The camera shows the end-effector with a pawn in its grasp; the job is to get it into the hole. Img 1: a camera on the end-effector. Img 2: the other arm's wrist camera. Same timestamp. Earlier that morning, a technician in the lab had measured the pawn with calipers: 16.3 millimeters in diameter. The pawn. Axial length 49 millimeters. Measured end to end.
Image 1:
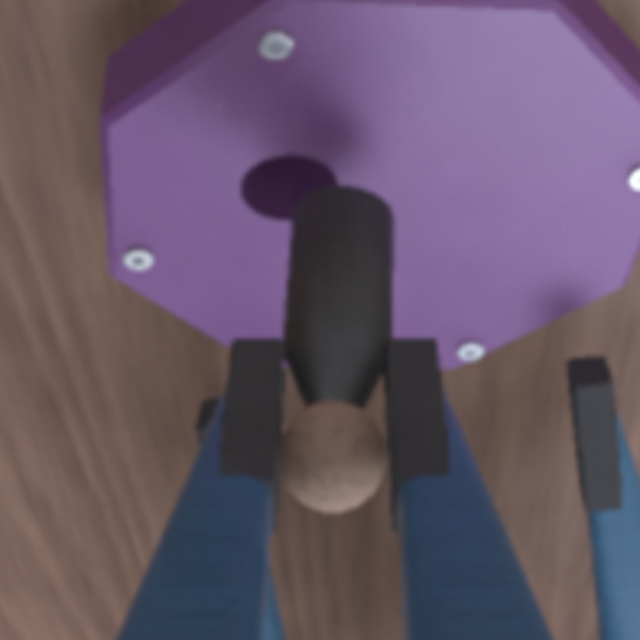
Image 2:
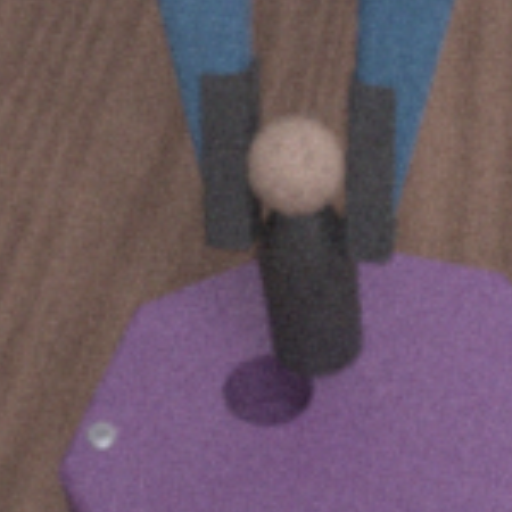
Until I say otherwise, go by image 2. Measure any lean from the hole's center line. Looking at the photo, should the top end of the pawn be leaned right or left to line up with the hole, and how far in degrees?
Right, 5°

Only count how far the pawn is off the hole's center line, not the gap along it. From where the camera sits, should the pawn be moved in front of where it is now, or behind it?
in front

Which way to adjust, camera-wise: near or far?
Near.

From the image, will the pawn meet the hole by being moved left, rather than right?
Yes

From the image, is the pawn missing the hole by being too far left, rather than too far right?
No

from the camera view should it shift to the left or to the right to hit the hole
to the left
